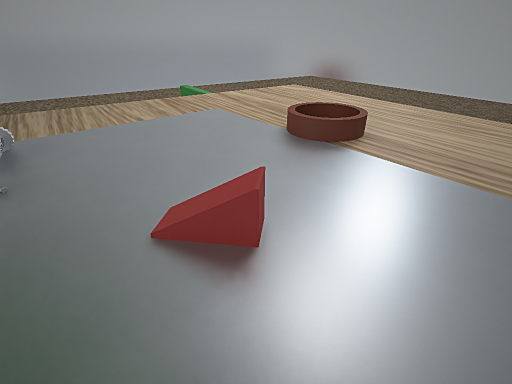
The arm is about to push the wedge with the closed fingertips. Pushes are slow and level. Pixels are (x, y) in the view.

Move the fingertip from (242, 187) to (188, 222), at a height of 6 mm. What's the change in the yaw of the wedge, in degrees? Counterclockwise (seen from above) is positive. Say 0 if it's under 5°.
48
